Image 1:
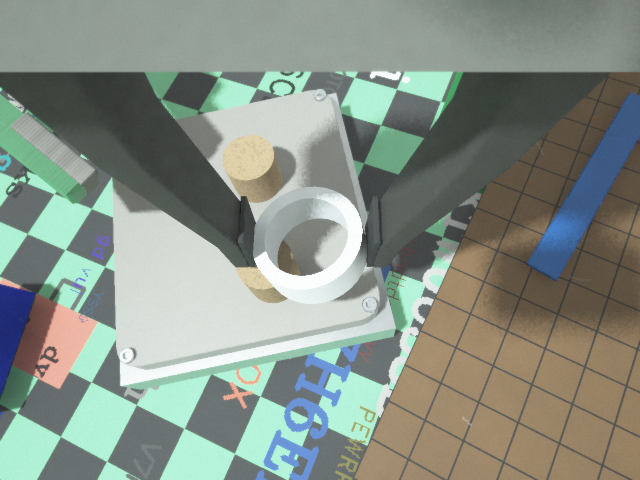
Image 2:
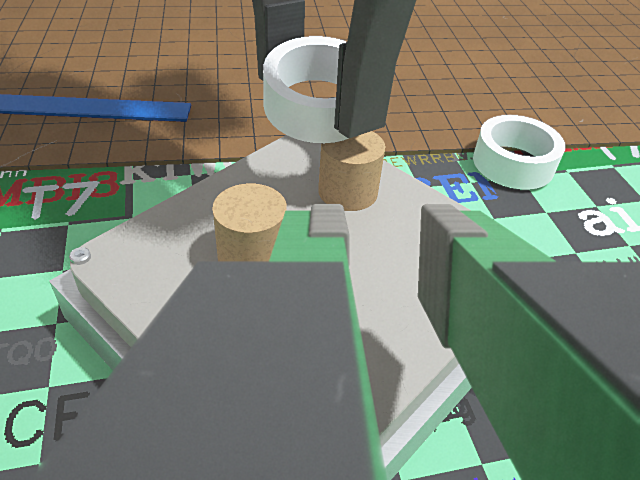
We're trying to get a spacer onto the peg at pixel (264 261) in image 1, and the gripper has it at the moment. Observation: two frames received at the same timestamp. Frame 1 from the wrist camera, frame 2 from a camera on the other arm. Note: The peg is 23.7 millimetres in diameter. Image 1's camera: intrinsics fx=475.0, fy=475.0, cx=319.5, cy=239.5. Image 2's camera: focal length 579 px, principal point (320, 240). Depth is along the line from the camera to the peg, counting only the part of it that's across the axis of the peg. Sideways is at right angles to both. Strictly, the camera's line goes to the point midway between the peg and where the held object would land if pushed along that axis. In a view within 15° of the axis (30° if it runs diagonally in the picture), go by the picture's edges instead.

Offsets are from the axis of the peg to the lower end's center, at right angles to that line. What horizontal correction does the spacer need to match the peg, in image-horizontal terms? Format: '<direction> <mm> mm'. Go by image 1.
left 20 mm
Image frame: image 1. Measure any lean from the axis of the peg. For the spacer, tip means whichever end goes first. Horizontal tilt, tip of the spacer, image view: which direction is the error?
Right
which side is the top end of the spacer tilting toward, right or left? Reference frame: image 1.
left
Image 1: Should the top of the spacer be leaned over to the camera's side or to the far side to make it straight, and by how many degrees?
To the camera's side, 6 degrees.
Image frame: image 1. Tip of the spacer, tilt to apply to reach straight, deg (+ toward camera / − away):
-6°
